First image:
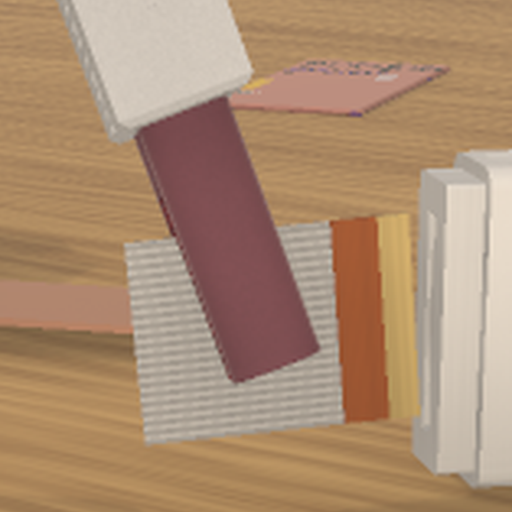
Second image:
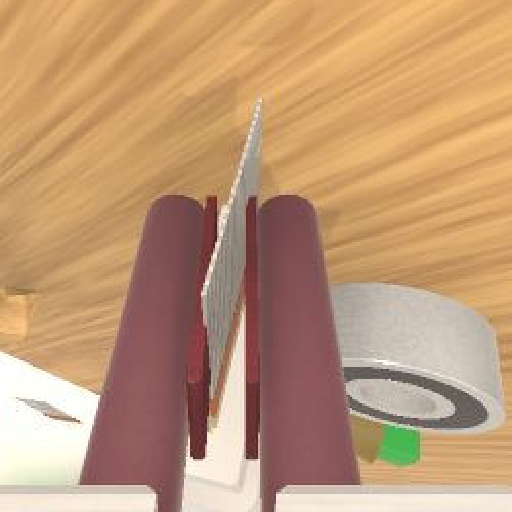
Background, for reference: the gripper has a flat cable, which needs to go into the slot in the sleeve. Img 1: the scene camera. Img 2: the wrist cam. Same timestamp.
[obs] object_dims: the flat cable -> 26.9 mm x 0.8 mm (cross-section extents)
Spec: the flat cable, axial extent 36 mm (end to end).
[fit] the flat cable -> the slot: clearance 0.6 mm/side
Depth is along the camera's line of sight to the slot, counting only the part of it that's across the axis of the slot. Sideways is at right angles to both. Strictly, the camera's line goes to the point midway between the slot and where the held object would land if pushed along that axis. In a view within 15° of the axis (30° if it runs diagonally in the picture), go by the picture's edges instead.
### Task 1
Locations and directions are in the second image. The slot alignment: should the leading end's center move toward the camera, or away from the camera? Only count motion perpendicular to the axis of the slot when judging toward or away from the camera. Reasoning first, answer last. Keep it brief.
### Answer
The second image: leading end at (238, 321), slot at (228, 318)
The first image: leading end at (414, 315), slot at (428, 323)
Let g be the gap along the axis, d the offset away from the second image's camera, and s the offset to the right in the second image
s ≈ 1.2 mm
In the second image it looks -1.0 mm out along the axis: 0.38 g + 0.92 d - 0.01 s = -1.0
In the first image it looks 1.8 mm out along the axis: 0.96 g - 0.11 d + 0.26 s = 1.8
Solving: g = 1.4 mm, d = -1.6 mm
=> Away

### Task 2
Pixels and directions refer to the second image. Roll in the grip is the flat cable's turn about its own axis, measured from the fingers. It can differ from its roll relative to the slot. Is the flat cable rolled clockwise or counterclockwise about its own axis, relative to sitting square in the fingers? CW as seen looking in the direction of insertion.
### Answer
Clockwise

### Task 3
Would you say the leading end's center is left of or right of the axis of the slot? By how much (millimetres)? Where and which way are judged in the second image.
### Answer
Right, 1.2 mm

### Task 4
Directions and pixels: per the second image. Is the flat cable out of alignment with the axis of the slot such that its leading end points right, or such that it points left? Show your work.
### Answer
Leading end at (238, 321)
30 mm back along its center line: (237, 208)
If it were straight, that would be at (200, 223)
The difference has a component of 40.7 px right
At about 8.38 px/mm, that's 40.7 / 8.38 = 4.9 mm
Its tail end leans asin(4.9 / 30) = 9° that way, so its leading end points left
=> Left

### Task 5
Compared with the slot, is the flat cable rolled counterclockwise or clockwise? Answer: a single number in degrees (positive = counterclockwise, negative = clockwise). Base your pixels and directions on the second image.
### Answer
-1
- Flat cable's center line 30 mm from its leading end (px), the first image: (182, 340)
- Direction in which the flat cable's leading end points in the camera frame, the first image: [0.99, -0.11, 0.01]
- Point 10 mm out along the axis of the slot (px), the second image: (217, 291)
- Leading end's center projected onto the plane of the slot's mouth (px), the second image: (239, 325)
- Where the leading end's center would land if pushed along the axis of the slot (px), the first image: (424, 314)
